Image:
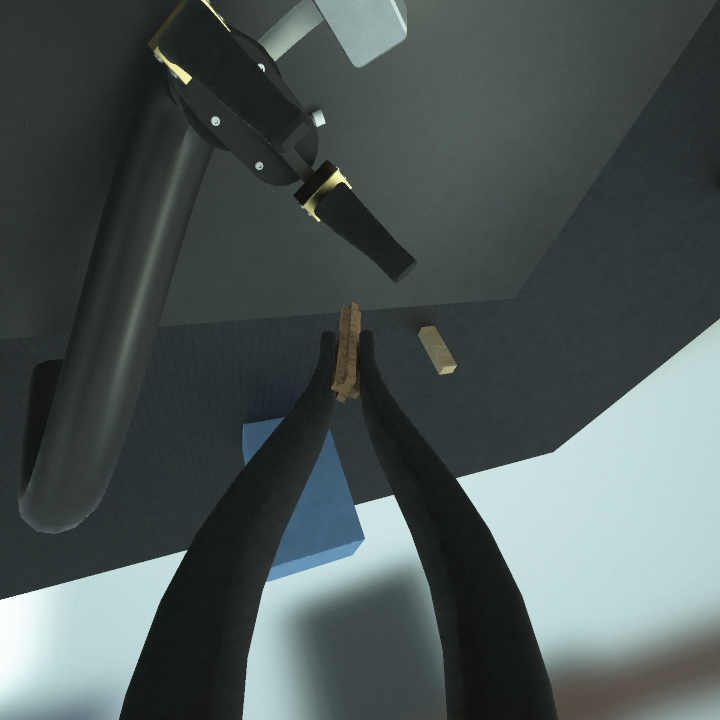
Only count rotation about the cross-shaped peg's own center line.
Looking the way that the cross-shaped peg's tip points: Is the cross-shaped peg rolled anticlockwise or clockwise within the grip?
clockwise
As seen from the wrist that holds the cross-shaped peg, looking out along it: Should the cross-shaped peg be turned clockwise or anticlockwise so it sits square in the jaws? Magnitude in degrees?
anticlockwise, 27 degrees
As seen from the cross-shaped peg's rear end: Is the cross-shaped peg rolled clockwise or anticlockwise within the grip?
clockwise
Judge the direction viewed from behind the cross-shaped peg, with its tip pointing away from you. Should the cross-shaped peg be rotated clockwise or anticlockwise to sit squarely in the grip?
anticlockwise
